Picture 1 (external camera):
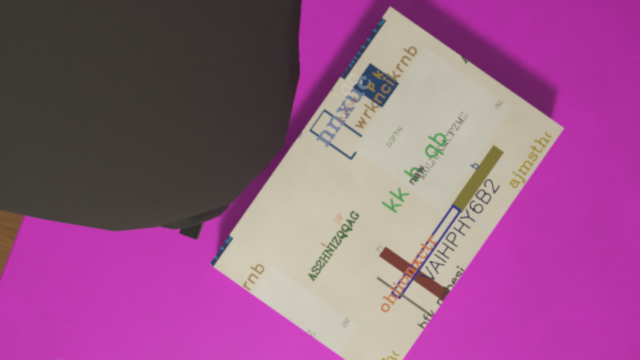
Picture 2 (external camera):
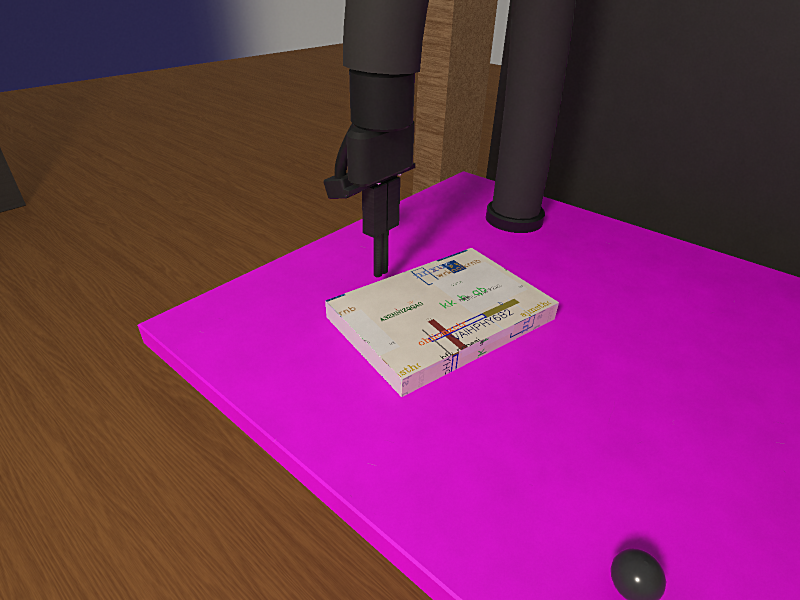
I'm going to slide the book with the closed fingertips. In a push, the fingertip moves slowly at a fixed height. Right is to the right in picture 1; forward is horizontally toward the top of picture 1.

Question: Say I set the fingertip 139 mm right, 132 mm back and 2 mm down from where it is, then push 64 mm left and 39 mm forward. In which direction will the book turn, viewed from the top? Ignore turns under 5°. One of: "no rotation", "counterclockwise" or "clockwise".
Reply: clockwise
